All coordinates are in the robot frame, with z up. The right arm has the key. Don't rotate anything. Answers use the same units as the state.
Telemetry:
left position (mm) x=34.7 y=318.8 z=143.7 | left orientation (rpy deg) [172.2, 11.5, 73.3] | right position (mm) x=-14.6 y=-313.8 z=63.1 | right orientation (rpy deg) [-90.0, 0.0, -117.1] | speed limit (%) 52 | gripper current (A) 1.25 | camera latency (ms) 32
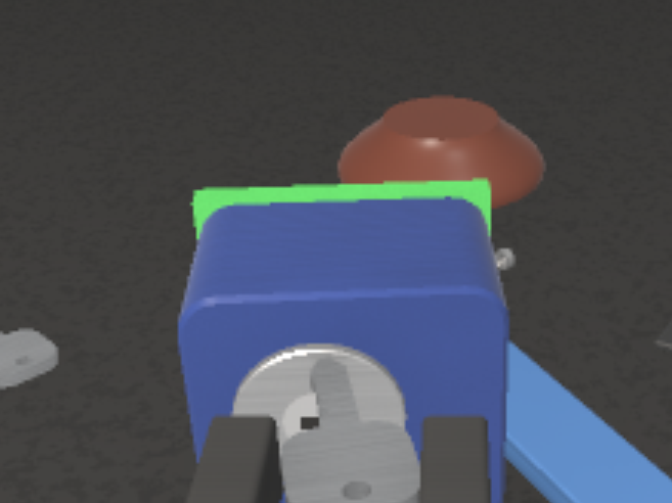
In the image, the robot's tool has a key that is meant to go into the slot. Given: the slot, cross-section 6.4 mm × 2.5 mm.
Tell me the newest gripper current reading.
1.25 A
